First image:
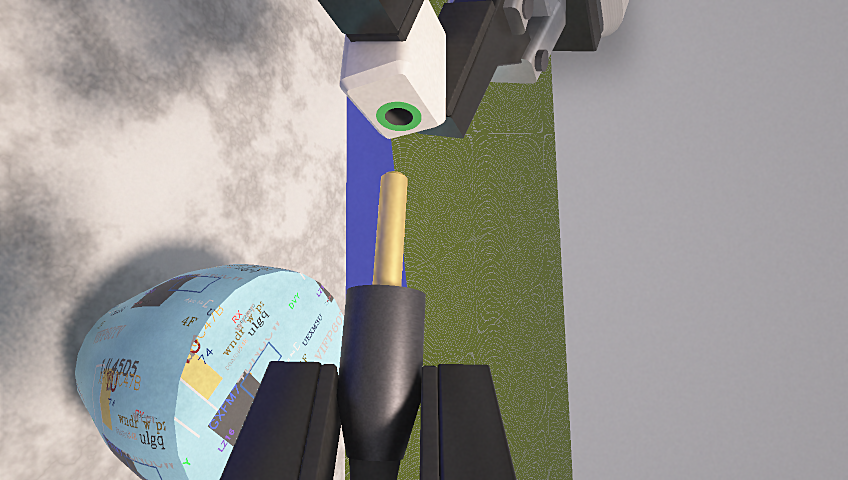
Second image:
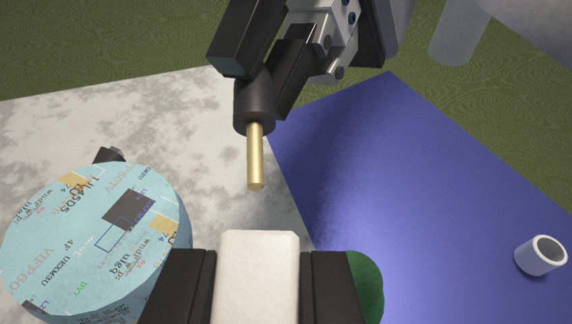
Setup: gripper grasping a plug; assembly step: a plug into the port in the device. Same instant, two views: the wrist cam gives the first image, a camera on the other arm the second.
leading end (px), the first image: [394, 175]
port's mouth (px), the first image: [398, 116]
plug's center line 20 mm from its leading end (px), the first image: [385, 307]
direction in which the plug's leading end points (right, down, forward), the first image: [0.04, -0.95, 0.31]
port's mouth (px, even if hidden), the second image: [252, 236]
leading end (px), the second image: [255, 189]
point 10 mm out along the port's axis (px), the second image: [255, 192]
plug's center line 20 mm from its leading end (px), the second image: [254, 119]
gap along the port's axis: 10.8 mm
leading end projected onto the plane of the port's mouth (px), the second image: [252, 236]
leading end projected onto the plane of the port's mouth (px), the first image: [397, 116]

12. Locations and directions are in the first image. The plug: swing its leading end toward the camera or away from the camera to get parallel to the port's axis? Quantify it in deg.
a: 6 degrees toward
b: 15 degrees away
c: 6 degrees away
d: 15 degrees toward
c

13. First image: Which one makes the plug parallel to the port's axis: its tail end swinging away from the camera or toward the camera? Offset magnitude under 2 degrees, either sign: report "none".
toward

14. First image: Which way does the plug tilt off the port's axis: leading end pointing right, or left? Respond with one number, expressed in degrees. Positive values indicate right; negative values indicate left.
1

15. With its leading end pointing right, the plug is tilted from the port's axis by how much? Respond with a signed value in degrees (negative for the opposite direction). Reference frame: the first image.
1
